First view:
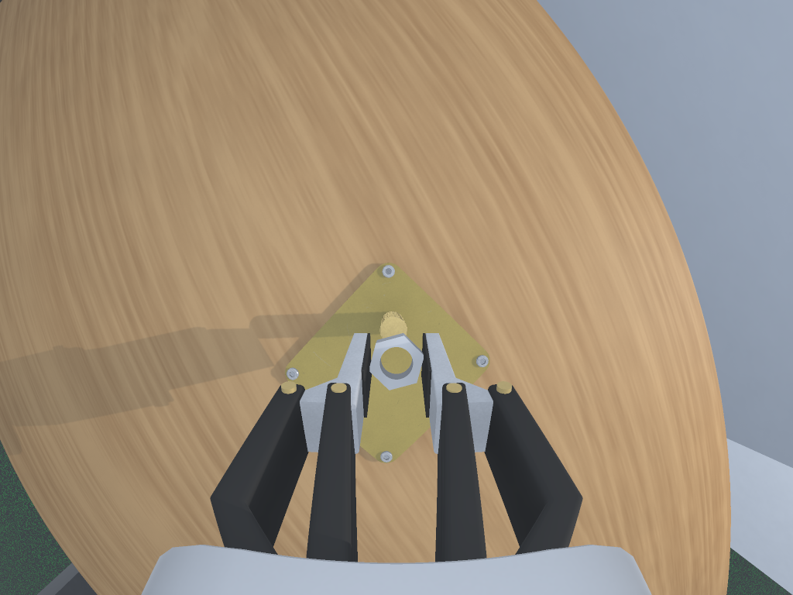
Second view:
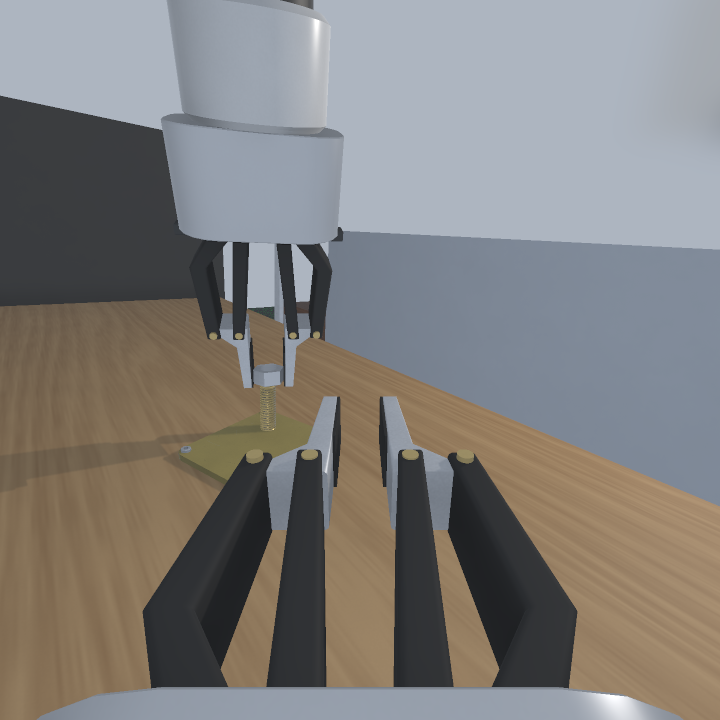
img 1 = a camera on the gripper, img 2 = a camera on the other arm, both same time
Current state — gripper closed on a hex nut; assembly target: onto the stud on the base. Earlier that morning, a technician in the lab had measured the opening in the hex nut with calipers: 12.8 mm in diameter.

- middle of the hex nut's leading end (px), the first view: [396, 358]
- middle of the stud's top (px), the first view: [393, 330]
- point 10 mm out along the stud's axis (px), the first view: [394, 333]
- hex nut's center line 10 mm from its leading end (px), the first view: [396, 363]
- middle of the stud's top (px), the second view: [267, 384]
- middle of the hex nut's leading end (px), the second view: [268, 381]
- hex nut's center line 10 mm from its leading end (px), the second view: [268, 368]
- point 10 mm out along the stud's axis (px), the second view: [267, 372]
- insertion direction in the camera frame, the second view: [-0.07, 0.95, 0.30]
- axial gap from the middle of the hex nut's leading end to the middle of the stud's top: 6.7 mm
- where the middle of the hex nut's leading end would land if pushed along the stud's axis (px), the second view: [269, 390]
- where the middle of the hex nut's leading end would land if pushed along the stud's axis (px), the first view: [396, 355]
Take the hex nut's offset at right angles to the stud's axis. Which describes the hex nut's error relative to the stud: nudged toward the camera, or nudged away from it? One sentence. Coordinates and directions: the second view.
It's nudged toward the camera.
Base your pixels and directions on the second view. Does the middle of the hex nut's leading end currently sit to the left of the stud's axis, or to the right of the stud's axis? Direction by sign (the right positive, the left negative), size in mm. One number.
0.8
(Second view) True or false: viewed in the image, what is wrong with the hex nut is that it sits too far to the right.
True
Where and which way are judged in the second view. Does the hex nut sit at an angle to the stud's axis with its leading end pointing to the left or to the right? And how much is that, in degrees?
right, 1°
